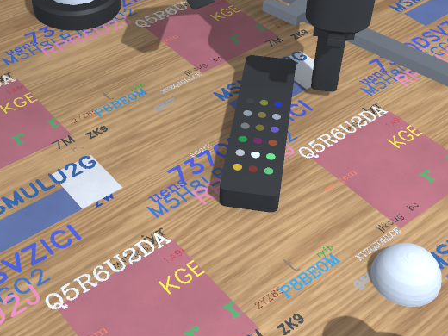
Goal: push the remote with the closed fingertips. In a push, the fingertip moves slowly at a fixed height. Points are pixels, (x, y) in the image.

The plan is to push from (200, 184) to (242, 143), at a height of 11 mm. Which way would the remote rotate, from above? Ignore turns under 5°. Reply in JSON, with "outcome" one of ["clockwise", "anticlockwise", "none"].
{"outcome": "anticlockwise"}
